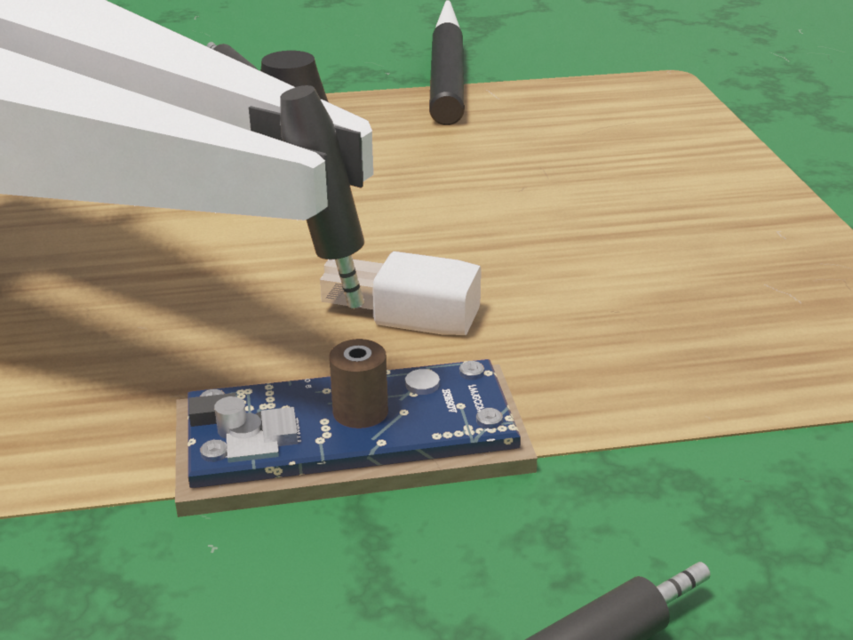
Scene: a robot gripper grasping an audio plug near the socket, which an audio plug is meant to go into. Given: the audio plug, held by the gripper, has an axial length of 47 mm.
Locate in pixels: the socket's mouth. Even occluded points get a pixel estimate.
[357, 353]

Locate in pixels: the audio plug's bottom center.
[356, 305]

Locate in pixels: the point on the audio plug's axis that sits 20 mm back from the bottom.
[332, 220]

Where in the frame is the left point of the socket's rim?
[348, 353]

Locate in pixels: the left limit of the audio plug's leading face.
[350, 306]

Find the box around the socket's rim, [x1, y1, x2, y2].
[348, 348, 366, 358]

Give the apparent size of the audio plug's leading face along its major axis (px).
12

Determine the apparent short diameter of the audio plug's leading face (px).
6

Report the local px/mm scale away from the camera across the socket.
2.7

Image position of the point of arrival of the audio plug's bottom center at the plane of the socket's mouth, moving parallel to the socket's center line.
[358, 343]

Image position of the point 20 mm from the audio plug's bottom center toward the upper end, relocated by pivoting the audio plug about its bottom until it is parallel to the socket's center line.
[352, 218]

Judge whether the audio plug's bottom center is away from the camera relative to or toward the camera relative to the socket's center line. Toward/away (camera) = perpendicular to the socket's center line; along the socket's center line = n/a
Away

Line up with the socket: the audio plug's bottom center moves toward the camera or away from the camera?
Toward

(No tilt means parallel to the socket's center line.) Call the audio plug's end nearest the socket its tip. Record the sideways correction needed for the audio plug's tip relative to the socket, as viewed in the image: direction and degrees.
Left, 11°

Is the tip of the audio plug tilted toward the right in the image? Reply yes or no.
yes

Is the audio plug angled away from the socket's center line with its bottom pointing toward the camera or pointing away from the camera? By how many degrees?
1° toward

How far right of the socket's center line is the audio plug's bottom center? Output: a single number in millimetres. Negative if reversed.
0.3
